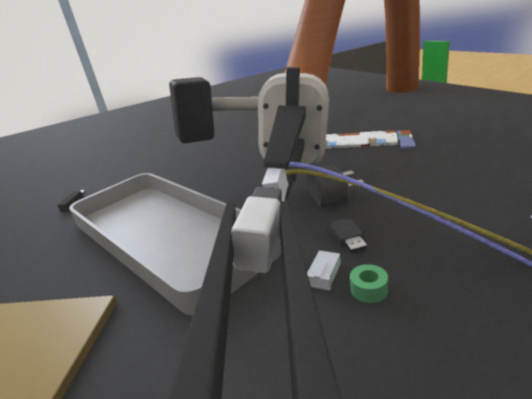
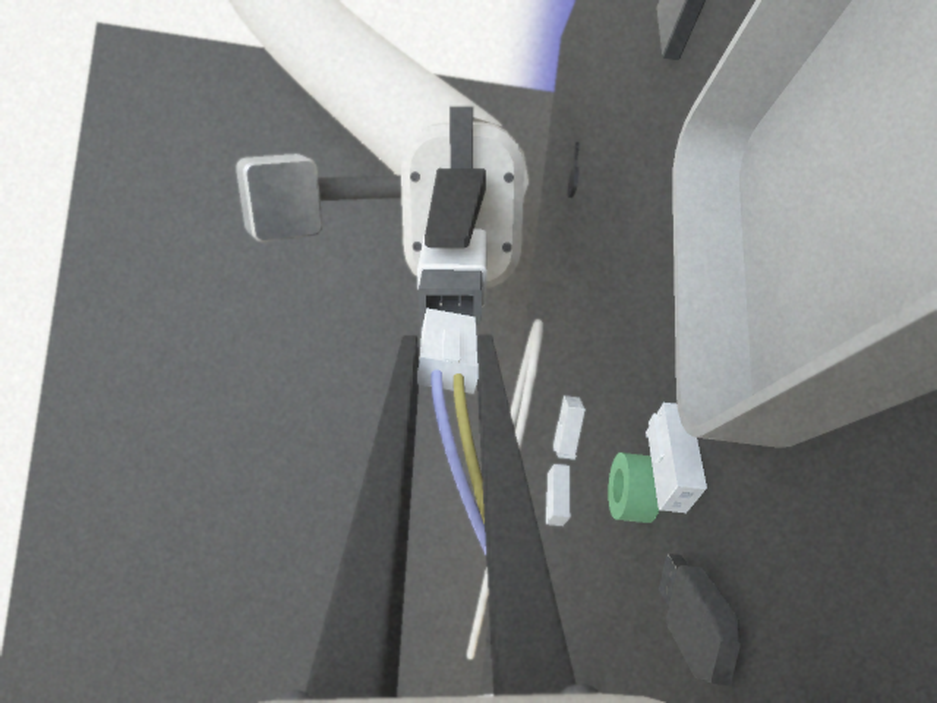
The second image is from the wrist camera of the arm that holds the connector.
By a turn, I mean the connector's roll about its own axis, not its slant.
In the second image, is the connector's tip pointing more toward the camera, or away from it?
Away
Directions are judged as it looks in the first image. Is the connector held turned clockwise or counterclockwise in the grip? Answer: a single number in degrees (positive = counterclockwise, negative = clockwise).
12.7
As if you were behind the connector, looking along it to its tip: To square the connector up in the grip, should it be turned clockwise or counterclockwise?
Counterclockwise
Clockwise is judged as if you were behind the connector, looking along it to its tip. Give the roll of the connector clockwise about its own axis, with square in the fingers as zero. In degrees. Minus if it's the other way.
12.7
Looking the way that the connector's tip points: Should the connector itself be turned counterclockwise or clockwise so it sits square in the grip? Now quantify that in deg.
12.7° counterclockwise
